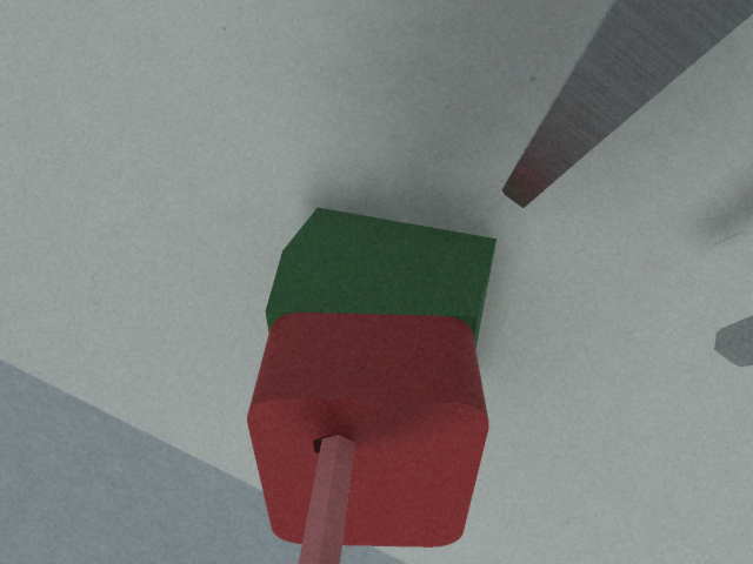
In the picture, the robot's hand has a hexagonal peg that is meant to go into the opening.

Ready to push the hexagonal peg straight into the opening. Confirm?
No. Tilt the hexagonal peg's tail end 3° to the right, pivoting on its tip. Turn it 4° anticlockwise, as seen from its tail end. Move the hexagonal peg 2.0 mm to the left and 1.6 mm further from the camera. Then guide it straight in.
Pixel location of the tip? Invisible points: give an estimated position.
(338, 445)
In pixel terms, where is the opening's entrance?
(330, 446)
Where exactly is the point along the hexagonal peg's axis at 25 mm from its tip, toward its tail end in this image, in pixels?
(323, 542)
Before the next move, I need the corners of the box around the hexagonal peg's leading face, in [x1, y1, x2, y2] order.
[323, 434, 353, 454]
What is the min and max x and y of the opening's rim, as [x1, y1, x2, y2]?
[313, 435, 347, 457]
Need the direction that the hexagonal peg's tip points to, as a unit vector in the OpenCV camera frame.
[0.07, -0.59, 0.80]
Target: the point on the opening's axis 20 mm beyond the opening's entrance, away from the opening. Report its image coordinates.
(322, 522)
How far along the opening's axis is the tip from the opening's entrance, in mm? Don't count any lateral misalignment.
0.4 mm
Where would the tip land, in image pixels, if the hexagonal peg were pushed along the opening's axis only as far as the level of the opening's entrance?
(338, 443)
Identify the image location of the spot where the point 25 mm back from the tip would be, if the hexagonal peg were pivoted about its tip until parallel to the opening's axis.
(329, 544)
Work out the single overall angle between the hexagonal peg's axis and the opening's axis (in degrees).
4°
